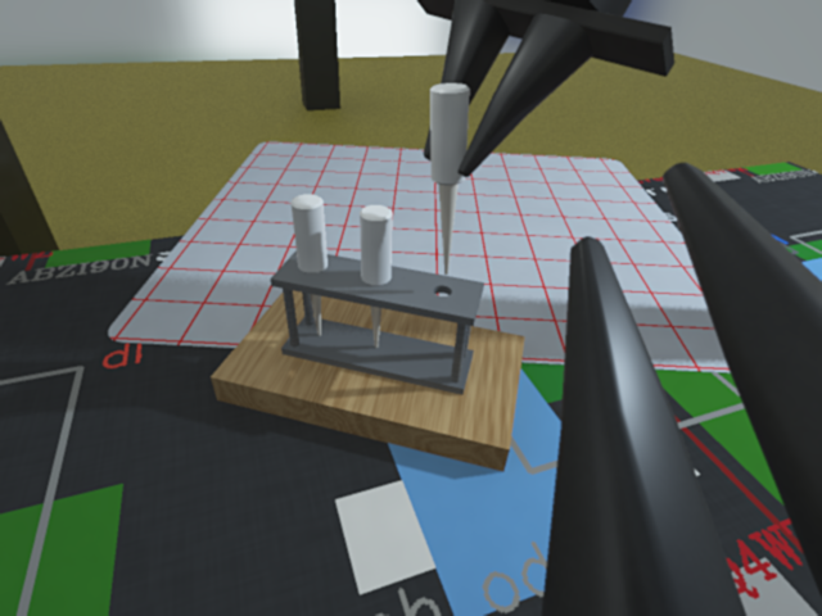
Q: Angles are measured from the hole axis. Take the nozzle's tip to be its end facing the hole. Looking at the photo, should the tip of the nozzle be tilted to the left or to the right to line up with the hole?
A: To the left.
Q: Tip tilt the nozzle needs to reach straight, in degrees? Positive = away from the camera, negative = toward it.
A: +3.0°
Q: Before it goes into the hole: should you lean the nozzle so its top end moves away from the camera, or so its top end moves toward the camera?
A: toward
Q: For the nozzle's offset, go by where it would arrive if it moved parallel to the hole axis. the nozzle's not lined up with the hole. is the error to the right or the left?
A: to the right
